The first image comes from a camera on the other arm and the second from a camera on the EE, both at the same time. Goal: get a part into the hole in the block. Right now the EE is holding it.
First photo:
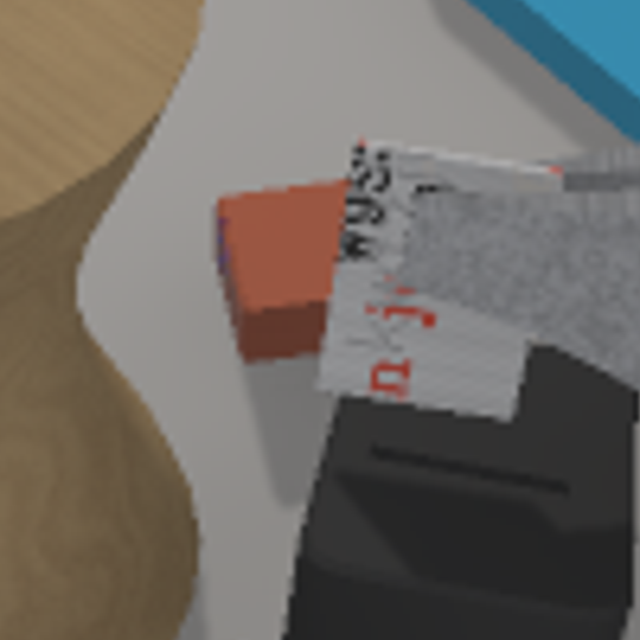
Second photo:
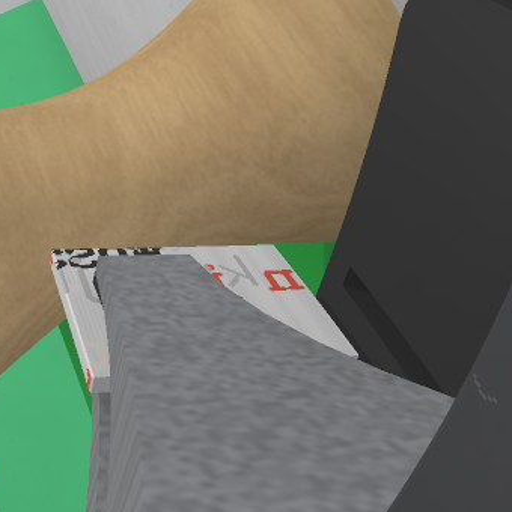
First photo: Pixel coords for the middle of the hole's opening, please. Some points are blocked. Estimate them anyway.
(468,469)
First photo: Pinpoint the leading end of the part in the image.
(414,401)
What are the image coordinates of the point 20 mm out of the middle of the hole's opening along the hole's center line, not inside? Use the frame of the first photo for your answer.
(498,325)
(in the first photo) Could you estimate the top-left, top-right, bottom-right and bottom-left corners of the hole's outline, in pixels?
(370,445), (569,482), (568,495), (367,457)
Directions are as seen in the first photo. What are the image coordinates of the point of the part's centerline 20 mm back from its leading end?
(441,252)
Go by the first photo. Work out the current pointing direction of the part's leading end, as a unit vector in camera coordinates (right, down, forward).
[-0.10, 0.83, 0.55]
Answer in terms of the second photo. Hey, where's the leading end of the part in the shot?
(311,301)
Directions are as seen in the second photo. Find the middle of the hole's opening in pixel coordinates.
(391,337)
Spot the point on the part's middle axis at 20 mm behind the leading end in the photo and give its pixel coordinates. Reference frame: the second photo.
(168,309)
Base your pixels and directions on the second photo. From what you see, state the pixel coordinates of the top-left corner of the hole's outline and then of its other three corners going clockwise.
(350,266), (448,400), (436,420), (342,285)
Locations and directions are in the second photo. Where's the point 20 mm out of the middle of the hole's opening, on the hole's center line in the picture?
(256,350)
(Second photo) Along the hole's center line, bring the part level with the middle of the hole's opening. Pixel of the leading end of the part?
(360,297)
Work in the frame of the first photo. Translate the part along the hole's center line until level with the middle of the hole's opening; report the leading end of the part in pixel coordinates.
(403,458)
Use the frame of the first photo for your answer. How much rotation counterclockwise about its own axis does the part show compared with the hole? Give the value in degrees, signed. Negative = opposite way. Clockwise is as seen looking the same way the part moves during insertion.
3
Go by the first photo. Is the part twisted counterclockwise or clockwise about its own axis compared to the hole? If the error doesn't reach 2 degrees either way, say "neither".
Counterclockwise
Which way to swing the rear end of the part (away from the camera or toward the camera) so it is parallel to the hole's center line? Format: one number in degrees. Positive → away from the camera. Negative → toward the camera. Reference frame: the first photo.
0
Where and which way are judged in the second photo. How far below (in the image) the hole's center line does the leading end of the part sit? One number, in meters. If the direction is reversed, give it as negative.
-0.0052
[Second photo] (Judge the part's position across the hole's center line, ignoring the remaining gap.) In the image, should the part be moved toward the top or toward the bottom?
Bottom
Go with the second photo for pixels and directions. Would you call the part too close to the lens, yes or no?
No
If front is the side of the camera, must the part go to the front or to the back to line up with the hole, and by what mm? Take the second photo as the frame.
To the front, 6.3 mm.
